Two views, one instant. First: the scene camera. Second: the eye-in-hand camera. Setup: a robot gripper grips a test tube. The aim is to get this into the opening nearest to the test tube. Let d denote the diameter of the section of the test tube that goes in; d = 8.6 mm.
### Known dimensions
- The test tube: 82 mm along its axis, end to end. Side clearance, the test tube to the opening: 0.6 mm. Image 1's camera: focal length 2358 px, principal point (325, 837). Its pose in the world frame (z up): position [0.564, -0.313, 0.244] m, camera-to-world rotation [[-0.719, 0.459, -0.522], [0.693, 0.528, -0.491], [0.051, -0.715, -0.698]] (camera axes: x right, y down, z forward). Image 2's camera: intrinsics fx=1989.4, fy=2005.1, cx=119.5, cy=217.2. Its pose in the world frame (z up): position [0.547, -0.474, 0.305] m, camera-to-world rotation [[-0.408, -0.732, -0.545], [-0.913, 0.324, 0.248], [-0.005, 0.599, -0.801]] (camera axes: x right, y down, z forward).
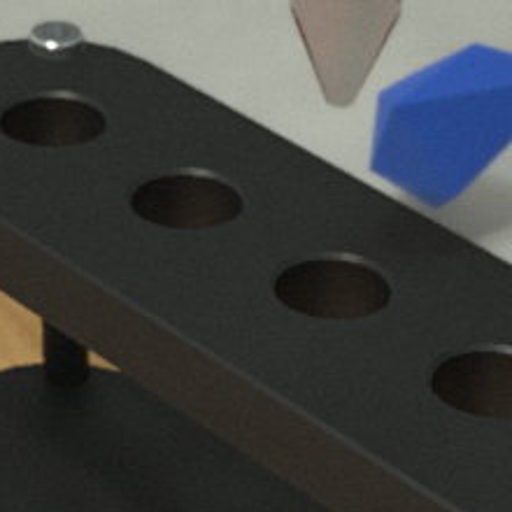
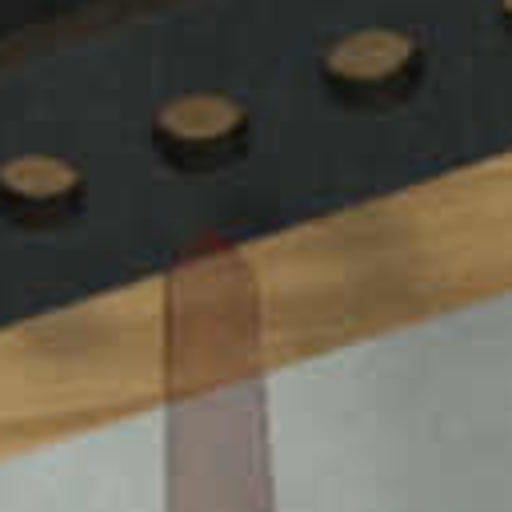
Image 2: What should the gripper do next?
It's lined up and straight, so guide it straight in.
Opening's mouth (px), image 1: (332, 284)
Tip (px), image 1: (339, 101)
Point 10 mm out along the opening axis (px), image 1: (339, 175)
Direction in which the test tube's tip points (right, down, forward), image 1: [-0.05, 0.71, 0.70]
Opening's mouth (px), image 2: (200, 138)
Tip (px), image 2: (208, 235)
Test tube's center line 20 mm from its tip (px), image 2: (214, 377)
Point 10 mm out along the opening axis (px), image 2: (203, 197)
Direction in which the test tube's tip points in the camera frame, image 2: [0.01, -0.60, 0.80]
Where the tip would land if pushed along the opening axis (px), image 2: (203, 136)
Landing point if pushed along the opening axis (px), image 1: (328, 283)
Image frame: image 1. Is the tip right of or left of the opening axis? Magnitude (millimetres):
0 mm
